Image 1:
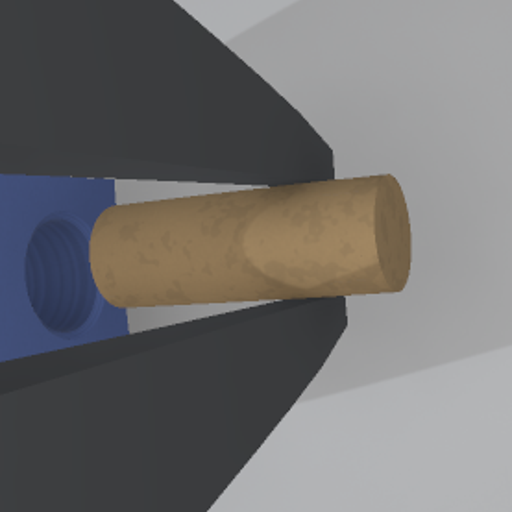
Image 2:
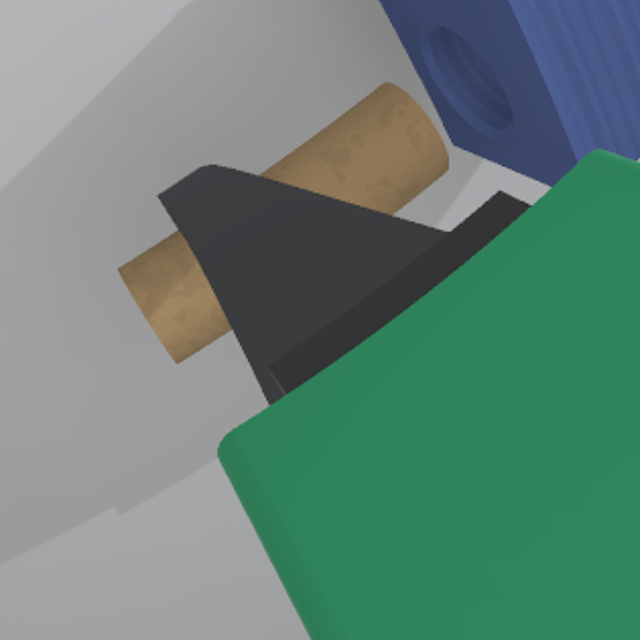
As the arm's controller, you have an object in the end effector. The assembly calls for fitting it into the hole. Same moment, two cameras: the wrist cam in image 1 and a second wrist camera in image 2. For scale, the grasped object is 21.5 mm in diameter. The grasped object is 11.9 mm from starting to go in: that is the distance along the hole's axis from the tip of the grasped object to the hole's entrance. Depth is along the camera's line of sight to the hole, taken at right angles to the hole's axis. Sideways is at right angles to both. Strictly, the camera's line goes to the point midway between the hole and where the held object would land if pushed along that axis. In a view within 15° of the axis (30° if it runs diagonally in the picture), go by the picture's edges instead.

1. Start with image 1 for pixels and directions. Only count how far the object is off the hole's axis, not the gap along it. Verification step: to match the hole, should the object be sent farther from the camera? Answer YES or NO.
NO

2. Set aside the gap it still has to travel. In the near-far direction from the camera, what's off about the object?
It's too far from the camera.

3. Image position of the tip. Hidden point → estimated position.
[120, 256]

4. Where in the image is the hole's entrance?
[67, 275]

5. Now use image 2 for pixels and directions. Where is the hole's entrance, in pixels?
[465, 83]

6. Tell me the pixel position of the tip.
[414, 128]

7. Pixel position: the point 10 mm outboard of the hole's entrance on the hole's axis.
[427, 115]

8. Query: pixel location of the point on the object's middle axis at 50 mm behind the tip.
[199, 283]

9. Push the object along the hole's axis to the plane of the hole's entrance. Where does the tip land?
[458, 90]

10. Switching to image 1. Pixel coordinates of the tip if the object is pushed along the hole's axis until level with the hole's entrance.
[79, 261]
